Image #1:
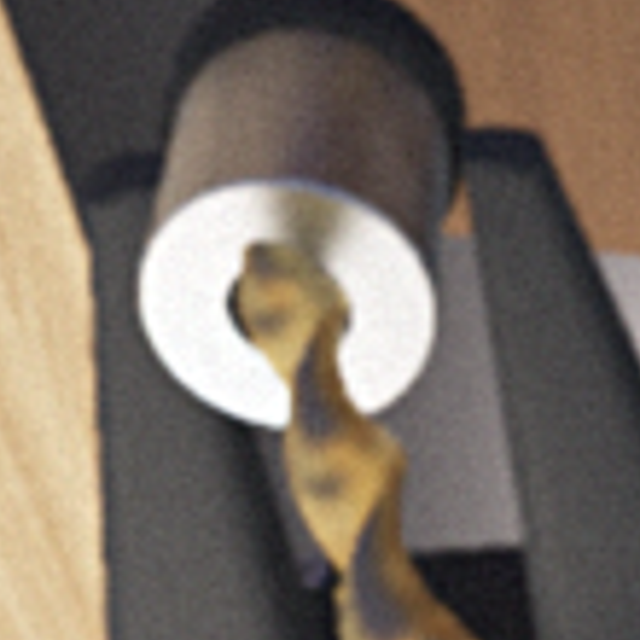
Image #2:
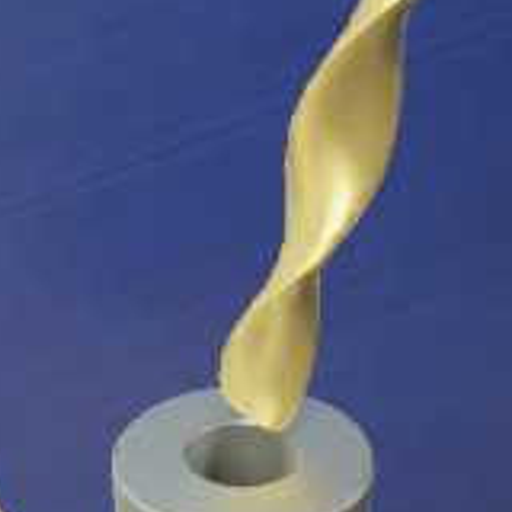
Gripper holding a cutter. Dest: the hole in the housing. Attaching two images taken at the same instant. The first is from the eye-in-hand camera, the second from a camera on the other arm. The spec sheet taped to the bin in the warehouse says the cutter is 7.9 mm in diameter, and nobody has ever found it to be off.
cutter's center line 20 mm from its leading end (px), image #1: (335, 422)
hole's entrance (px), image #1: (288, 311)

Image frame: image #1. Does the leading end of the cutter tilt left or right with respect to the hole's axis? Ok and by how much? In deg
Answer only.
14° left
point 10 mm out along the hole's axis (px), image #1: (276, 391)
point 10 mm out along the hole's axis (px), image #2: (243, 347)
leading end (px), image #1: (284, 269)
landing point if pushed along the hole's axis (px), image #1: (286, 257)

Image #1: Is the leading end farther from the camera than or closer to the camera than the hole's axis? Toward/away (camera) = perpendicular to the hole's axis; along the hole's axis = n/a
closer

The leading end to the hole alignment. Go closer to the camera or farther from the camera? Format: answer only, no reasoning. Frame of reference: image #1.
farther
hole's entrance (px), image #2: (243, 452)
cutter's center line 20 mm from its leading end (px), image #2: (324, 191)
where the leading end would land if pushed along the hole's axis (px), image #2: (252, 421)
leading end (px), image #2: (252, 407)

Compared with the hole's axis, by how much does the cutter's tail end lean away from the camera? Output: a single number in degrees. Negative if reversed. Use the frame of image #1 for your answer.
-6

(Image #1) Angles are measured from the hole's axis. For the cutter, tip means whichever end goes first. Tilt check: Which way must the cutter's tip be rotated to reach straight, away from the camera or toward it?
The tip must be rotated 6° toward the camera.
